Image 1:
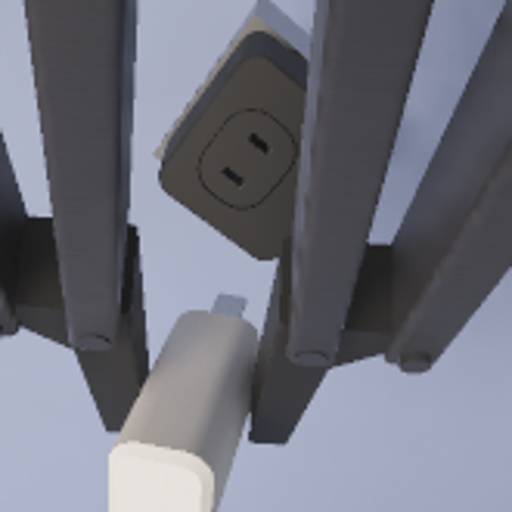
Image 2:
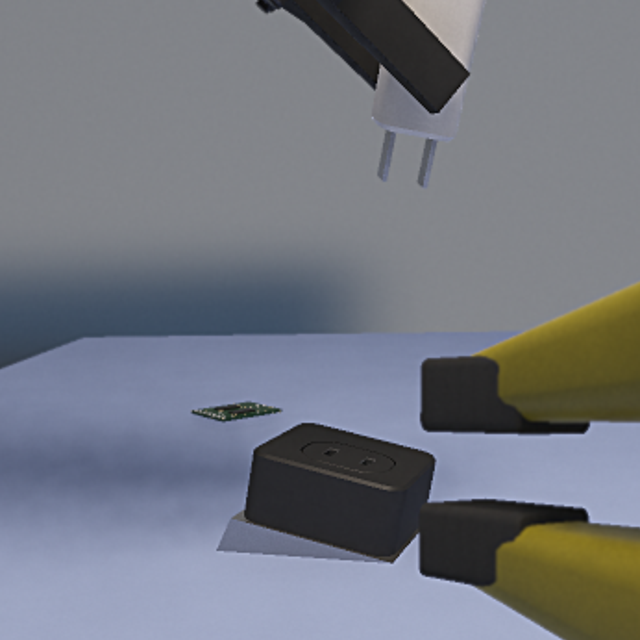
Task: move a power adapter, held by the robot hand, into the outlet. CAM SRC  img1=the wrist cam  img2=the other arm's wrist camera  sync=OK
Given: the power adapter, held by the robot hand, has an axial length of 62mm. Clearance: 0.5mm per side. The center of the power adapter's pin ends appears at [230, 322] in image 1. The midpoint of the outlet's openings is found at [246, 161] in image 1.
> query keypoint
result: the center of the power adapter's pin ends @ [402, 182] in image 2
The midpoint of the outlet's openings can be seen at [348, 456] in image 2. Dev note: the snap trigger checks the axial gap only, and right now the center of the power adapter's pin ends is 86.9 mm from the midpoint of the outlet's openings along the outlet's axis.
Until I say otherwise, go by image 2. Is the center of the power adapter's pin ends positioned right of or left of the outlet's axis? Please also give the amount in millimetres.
right, 1.6 mm

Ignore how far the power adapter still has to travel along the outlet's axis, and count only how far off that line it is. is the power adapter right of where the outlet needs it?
yes

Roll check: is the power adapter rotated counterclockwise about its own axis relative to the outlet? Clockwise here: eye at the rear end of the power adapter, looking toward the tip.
yes

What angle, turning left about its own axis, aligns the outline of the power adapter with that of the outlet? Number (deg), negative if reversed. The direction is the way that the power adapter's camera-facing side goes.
33

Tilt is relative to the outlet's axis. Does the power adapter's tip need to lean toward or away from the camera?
It needs to lean toward the camera.

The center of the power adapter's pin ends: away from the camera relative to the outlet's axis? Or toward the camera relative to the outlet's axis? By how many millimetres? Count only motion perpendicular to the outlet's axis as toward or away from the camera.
away, 0.4 mm

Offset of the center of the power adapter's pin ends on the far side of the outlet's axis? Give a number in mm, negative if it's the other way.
0.4

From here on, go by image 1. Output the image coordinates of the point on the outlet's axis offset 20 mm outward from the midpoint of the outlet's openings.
[243, 189]

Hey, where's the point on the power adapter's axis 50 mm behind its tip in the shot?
[174, 465]

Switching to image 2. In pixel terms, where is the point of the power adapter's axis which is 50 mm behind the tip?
[437, 6]

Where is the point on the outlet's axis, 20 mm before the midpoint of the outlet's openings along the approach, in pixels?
[359, 396]

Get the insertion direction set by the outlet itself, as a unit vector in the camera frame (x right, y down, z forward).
[-0.19, 0.95, 0.24]

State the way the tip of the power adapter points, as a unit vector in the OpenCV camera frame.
[-0.22, 0.90, 0.37]

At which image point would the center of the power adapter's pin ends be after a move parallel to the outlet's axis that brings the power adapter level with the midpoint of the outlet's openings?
[353, 457]

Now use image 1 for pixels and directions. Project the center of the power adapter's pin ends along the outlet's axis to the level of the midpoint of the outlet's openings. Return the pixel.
[245, 166]

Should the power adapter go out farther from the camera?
No

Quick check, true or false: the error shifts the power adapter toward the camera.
False
